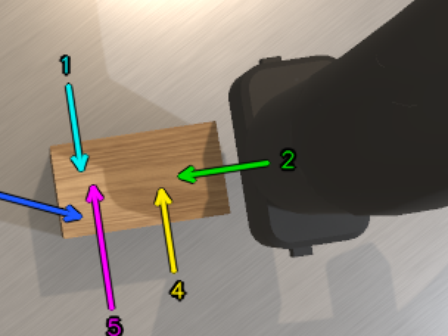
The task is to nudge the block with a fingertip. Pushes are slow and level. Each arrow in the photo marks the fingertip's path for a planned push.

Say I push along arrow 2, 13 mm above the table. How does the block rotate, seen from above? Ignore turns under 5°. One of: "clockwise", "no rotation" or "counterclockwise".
no rotation
